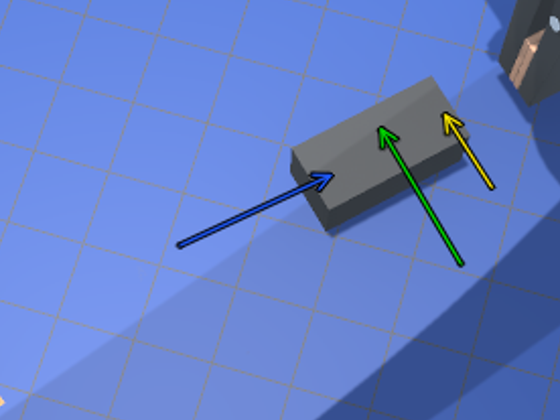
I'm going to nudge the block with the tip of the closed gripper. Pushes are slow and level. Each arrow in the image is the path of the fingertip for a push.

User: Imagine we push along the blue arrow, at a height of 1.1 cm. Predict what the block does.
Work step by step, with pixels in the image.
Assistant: The push goes from [179, 245] to [330, 175].
In the image, it goes mostly right.
The center of mass is at [378, 154].
The push's line passes through the center of mass.
Pushing right, through the center of mass, slides it with almost no turn.
Answer: It slides along with almost no turn.
